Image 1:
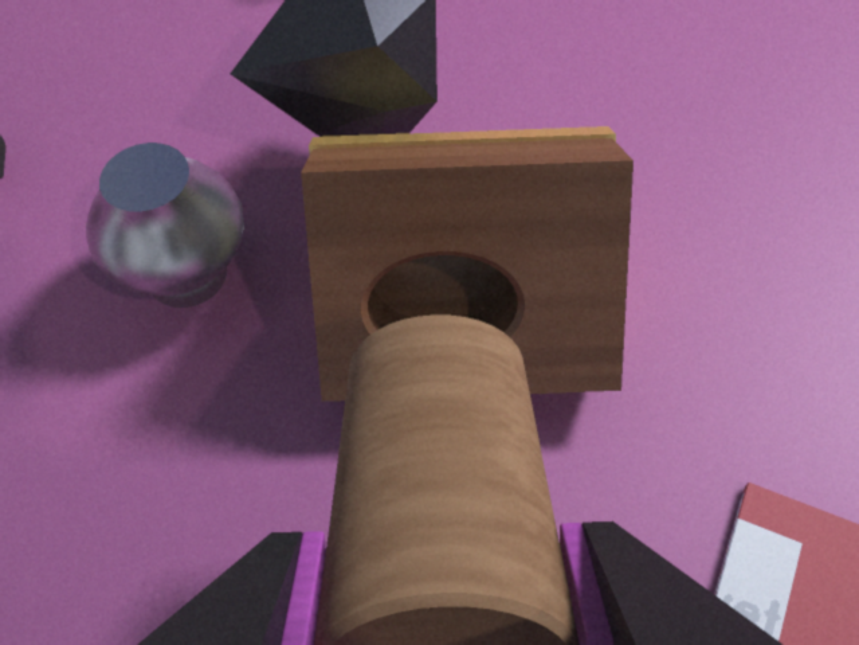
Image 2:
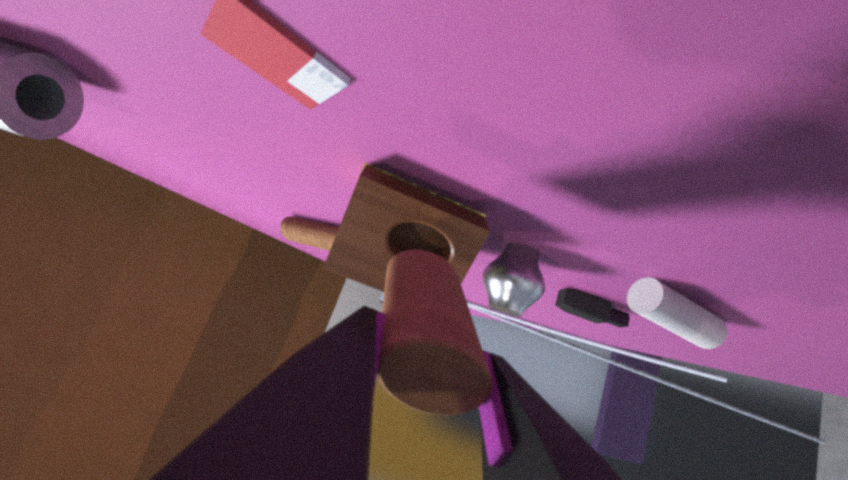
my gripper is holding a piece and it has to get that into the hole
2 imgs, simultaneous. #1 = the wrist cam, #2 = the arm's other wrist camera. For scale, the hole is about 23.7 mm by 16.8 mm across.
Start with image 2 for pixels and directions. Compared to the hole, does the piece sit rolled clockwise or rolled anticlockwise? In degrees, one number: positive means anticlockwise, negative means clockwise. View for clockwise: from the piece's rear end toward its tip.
0

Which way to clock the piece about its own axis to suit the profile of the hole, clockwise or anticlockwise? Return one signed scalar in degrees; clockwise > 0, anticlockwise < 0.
0

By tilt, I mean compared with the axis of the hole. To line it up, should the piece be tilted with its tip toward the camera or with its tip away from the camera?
Tilt it 5° with its tip toward the camera.

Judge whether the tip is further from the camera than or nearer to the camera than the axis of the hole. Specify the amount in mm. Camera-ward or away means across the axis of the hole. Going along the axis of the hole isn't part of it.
further, 0.6 mm

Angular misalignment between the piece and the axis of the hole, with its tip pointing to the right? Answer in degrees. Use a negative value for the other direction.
-2

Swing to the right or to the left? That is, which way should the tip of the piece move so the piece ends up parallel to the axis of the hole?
right

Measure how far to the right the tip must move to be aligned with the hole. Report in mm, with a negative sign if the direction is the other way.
-1.3

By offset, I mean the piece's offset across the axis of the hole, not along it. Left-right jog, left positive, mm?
1.3 mm
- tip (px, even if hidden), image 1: (436, 366)
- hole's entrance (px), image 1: (442, 308)
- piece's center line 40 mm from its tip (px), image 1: (443, 579)
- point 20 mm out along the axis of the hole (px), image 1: (446, 363)
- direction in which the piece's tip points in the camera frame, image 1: [-0.01, -0.47, 0.88]
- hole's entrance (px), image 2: (419, 247)
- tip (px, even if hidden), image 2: (423, 275)
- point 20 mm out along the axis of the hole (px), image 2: (419, 272)
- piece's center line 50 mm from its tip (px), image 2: (435, 377)
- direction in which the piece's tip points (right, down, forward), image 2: [-0.05, -0.31, 0.95]
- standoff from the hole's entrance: 20.9 mm
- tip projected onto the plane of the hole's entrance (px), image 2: (423, 248)
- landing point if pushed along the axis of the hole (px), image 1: (433, 308)
